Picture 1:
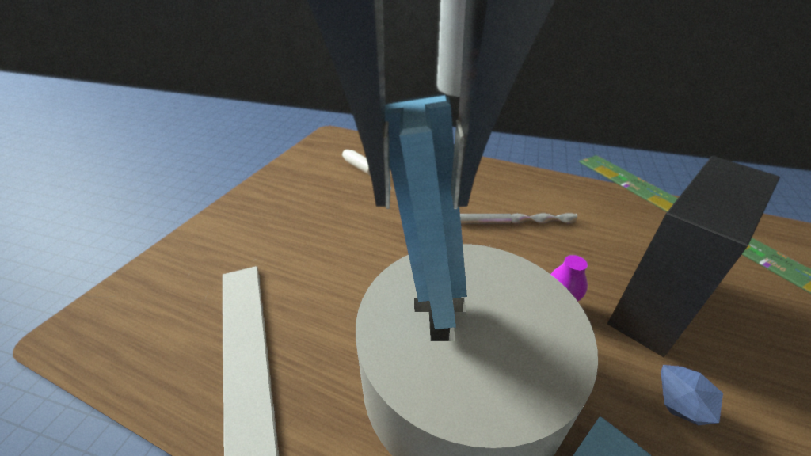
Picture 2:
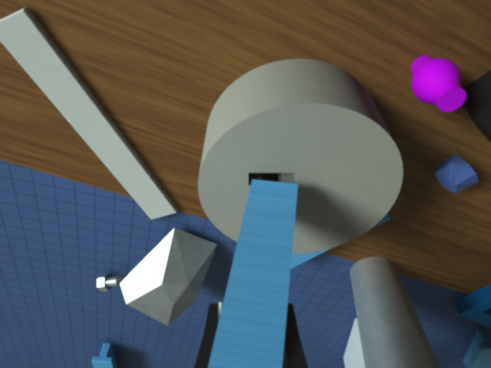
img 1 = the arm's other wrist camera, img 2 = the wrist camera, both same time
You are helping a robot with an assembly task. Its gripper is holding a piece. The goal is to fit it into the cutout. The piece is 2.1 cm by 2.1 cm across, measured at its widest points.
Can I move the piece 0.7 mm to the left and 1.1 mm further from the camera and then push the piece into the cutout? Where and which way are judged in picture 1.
Not yet. That move goes the wrong way. Tilt the piece's tail end 9° to the right, pivoting on its tip. Shift the piece 0.7 mm to the left and 1.1 mm nearer to the camera. Then slide it straight in.

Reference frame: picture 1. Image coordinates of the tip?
(443, 308)

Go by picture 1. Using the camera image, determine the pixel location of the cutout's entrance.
(441, 318)

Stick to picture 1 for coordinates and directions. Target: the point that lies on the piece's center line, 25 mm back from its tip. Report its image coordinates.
(437, 267)

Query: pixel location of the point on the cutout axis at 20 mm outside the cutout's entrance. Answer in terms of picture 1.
(444, 286)

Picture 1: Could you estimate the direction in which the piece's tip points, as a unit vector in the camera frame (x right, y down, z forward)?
[0.16, 0.77, 0.62]

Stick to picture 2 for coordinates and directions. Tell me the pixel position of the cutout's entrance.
(271, 190)

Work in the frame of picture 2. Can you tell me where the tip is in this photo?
(274, 196)

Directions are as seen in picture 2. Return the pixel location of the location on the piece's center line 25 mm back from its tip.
(267, 236)

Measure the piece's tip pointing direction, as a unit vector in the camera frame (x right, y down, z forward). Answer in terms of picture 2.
[0.16, -0.66, 0.73]

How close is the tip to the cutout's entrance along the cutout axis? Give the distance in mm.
5.1 mm

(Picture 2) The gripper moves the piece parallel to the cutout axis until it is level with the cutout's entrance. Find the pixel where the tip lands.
(273, 189)

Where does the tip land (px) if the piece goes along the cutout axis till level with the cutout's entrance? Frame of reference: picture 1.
(442, 316)
